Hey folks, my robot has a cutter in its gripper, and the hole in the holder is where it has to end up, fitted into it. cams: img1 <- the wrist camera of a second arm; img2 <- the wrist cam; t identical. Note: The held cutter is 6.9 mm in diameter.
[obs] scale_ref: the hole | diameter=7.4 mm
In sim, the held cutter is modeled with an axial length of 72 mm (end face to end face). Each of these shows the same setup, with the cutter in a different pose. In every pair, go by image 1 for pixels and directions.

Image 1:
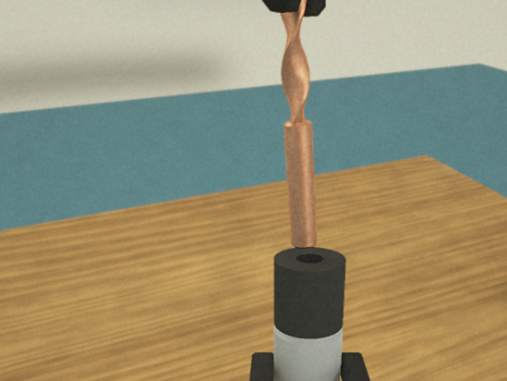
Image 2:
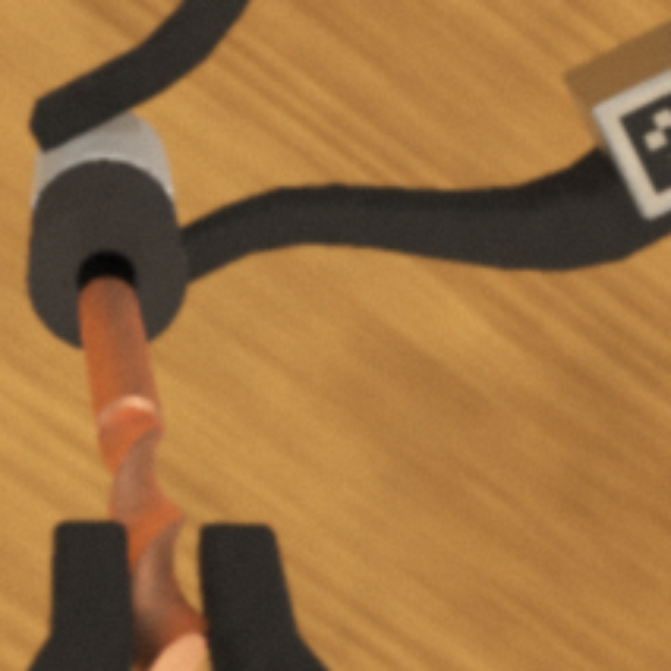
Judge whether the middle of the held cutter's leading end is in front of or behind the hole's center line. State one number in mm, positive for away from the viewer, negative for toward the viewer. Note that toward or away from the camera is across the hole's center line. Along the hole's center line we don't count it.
0.8
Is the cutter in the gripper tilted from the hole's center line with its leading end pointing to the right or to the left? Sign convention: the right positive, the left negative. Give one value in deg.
4
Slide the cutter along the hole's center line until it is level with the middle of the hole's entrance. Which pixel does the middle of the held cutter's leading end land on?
(303, 257)
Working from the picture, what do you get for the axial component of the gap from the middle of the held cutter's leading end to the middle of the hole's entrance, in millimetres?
3.4

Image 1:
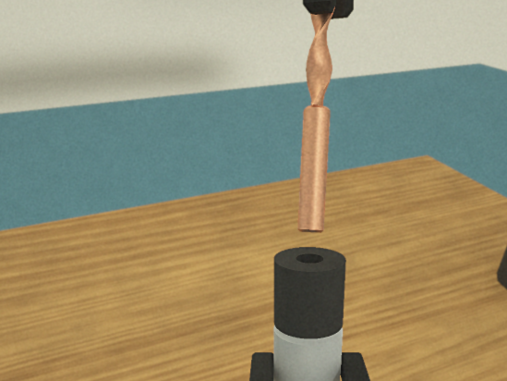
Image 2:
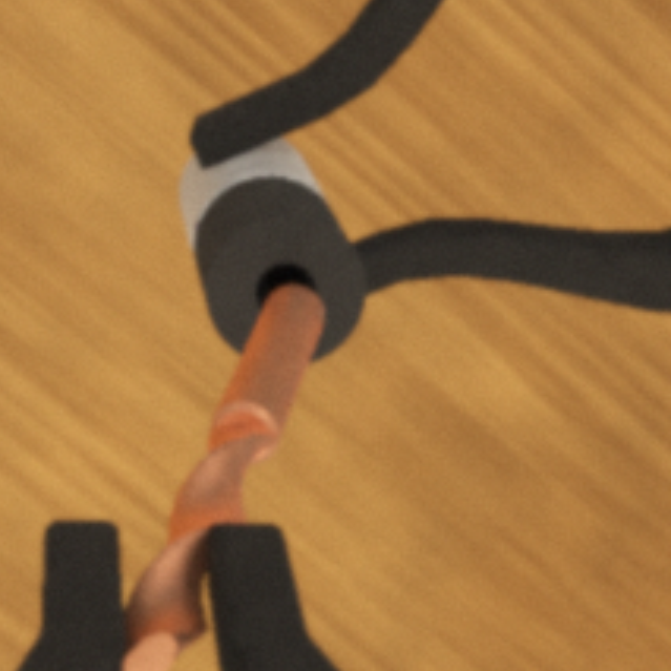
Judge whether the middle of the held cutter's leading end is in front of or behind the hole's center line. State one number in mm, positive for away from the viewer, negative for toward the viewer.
-0.2
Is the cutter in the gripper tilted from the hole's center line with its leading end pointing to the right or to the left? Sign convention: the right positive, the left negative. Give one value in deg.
-2
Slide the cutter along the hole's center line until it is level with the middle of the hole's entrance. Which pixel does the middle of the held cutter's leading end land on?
(309, 258)
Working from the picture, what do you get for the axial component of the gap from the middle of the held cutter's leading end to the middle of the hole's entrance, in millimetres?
7.4

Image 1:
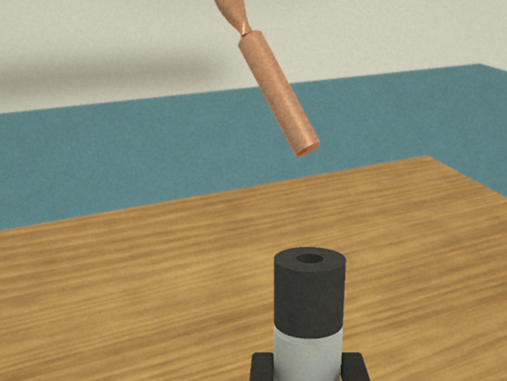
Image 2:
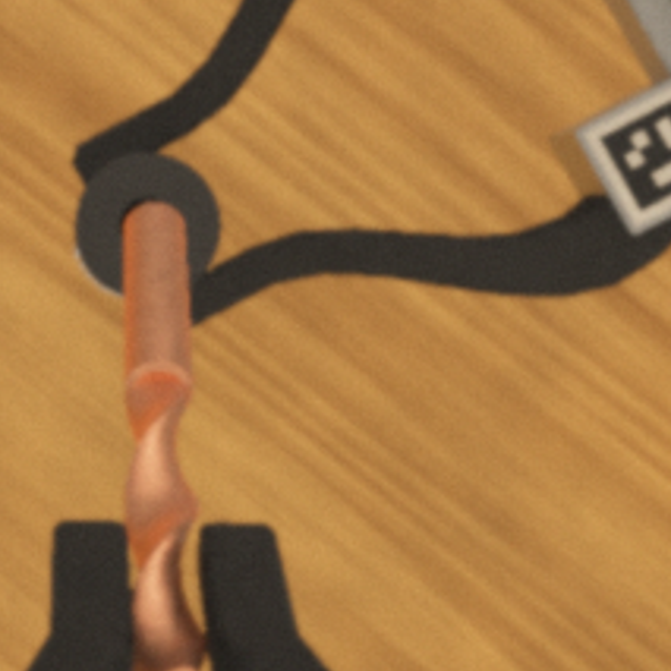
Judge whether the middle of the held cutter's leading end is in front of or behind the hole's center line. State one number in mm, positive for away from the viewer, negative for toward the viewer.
1.0
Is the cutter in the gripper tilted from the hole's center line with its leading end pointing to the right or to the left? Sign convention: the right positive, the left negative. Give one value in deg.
29
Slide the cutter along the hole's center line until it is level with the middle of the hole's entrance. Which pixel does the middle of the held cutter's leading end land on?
(306, 257)
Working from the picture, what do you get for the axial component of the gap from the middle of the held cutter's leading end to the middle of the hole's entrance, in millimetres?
28.2

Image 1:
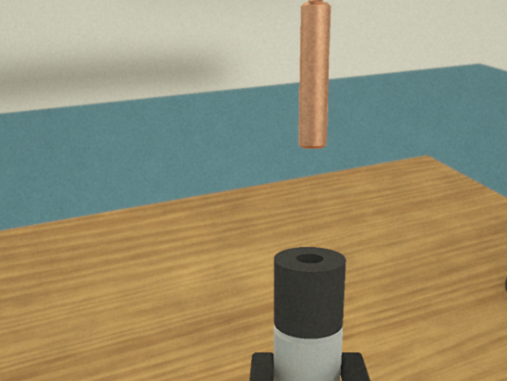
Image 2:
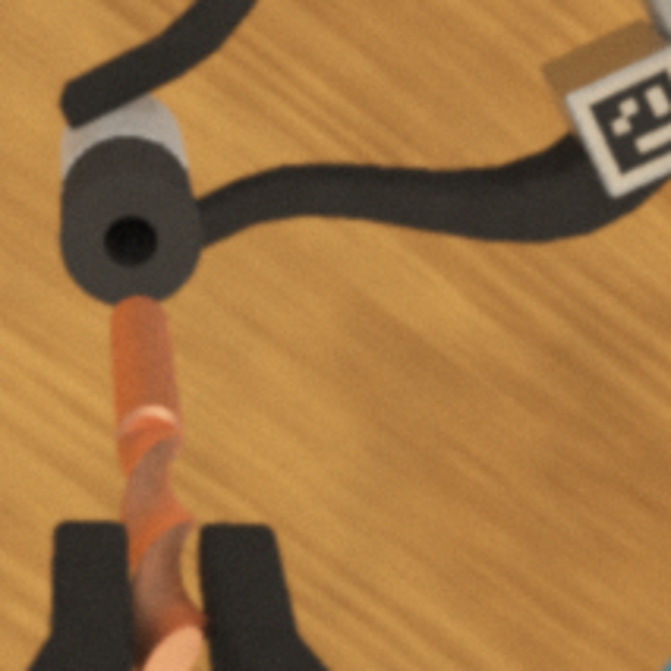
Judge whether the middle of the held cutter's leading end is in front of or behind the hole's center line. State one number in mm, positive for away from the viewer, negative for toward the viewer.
0.0
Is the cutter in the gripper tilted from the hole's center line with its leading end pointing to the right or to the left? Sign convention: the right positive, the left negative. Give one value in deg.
0
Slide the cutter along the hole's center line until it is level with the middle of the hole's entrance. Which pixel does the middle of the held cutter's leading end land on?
(309, 258)
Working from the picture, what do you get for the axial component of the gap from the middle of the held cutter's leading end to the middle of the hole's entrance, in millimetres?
29.4

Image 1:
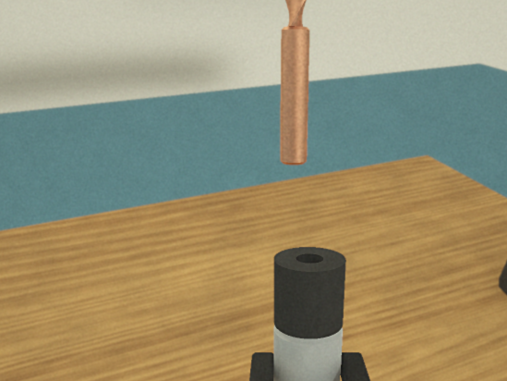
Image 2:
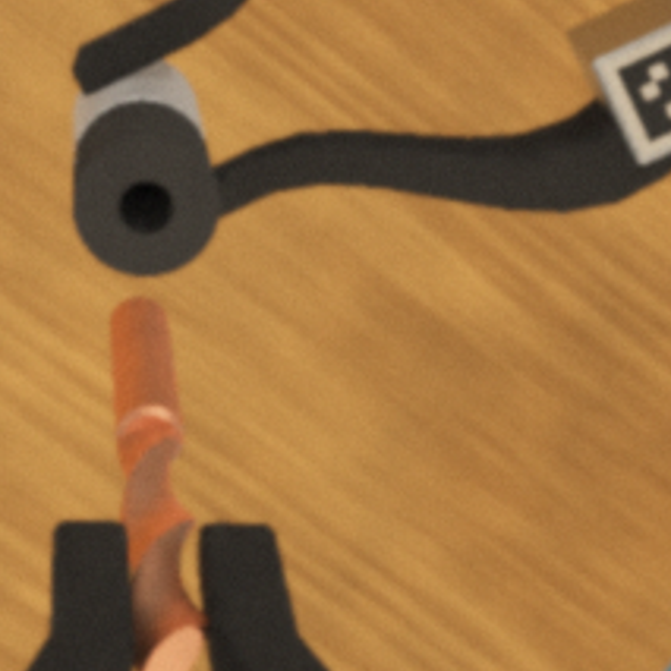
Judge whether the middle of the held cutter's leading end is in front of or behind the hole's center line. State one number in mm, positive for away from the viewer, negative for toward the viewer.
4.0
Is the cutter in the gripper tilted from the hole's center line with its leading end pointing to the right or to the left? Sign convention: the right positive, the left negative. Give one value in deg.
0
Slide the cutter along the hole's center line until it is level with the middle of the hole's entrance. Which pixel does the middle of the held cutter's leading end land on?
(292, 253)
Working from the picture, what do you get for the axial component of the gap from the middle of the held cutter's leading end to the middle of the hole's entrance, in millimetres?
24.7

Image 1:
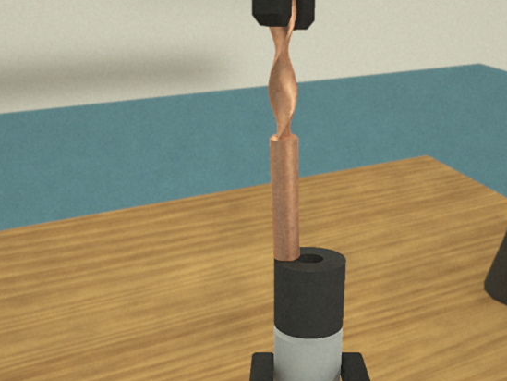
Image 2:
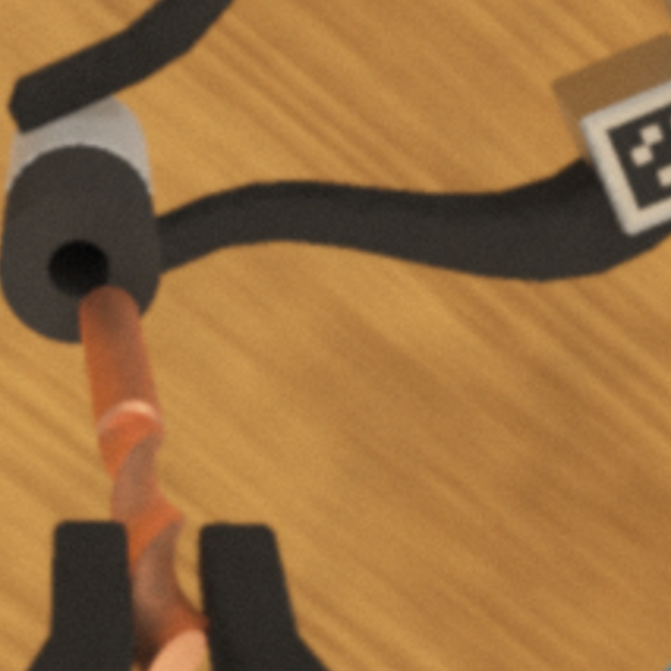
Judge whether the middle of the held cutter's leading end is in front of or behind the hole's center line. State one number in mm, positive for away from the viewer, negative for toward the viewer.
-1.0
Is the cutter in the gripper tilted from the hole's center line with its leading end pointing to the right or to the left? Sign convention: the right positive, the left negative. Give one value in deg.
2
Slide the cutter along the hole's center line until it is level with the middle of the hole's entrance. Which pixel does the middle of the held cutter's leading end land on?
(286, 259)
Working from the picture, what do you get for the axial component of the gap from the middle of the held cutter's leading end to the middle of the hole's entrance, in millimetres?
0.3
